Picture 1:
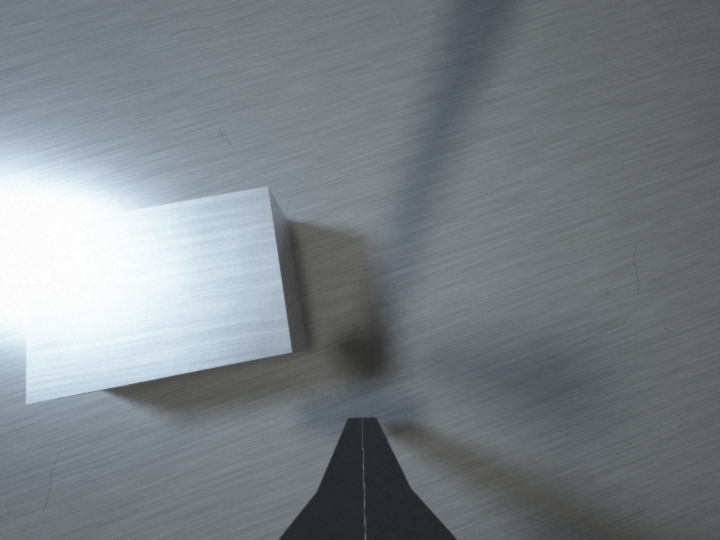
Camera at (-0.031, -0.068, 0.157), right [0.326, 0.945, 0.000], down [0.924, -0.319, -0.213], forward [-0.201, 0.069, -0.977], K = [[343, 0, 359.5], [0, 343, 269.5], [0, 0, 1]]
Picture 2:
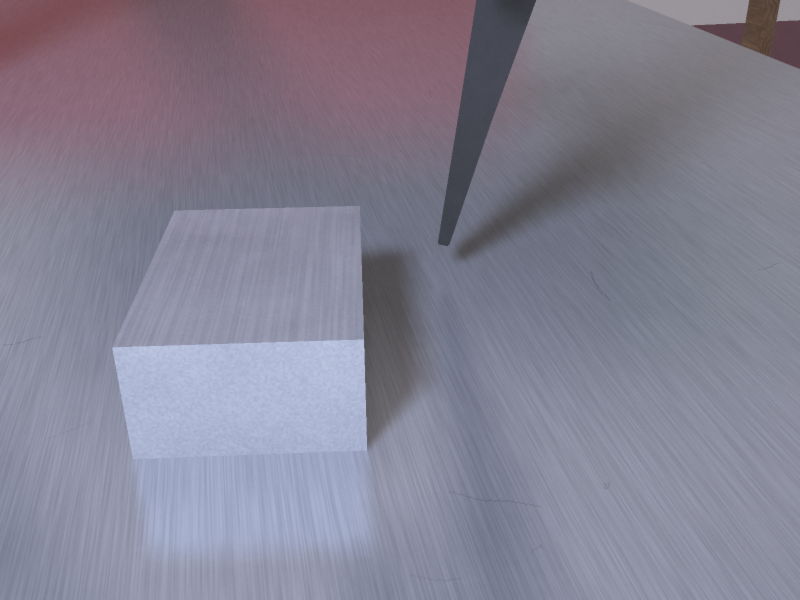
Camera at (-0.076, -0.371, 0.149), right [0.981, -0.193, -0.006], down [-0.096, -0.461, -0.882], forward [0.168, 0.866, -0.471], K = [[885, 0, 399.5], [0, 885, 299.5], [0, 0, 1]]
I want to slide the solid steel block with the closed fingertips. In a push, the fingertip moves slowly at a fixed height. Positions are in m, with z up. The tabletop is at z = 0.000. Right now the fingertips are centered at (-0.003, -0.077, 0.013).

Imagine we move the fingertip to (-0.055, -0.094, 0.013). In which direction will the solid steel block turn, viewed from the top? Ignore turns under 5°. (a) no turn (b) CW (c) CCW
c
